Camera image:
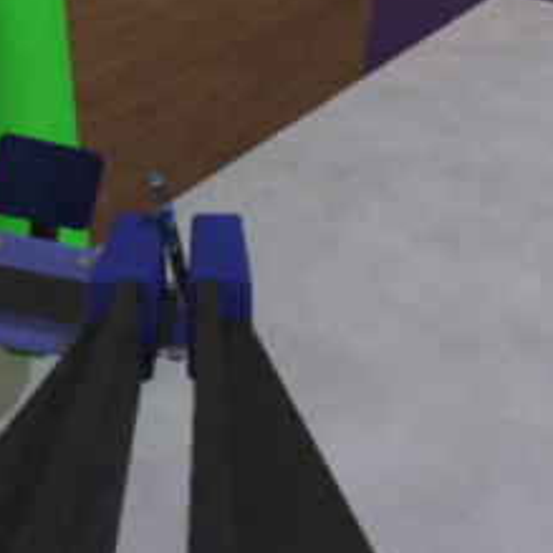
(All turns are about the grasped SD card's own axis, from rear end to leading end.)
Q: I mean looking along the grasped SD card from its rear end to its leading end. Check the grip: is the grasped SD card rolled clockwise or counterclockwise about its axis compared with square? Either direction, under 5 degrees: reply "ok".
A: Counterclockwise
